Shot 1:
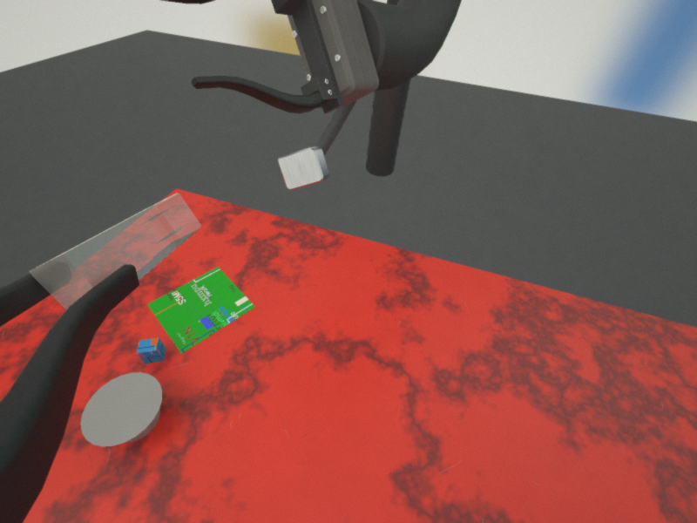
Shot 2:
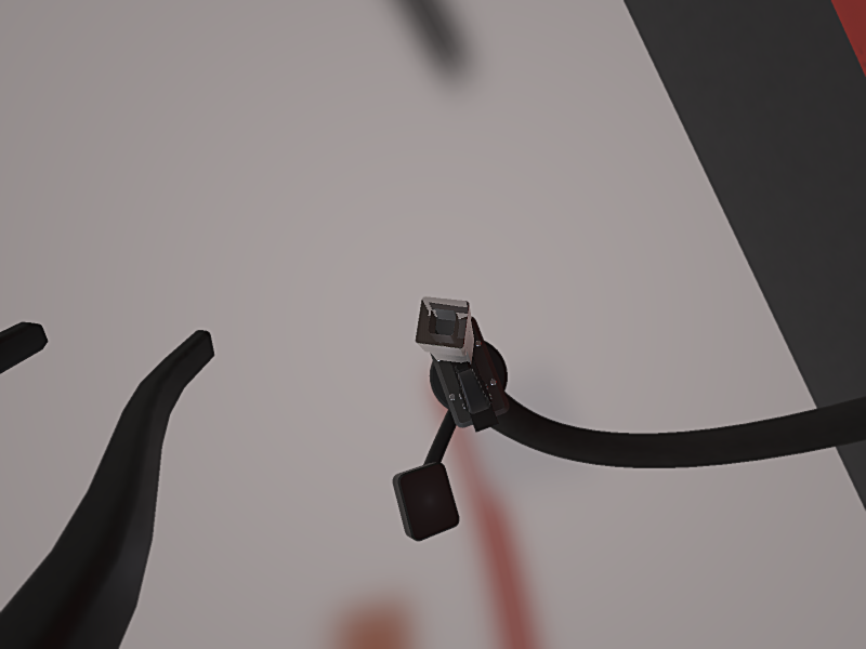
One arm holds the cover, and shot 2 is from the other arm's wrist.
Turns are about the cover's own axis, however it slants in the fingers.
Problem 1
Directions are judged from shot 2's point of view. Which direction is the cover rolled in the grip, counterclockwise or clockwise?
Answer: clockwise
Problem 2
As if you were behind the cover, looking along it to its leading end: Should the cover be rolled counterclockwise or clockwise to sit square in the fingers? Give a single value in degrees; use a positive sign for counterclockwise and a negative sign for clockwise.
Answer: -28
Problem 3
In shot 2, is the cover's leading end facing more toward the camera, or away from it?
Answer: toward
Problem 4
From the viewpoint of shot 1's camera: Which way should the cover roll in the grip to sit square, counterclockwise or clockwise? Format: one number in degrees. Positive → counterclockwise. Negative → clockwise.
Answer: -28
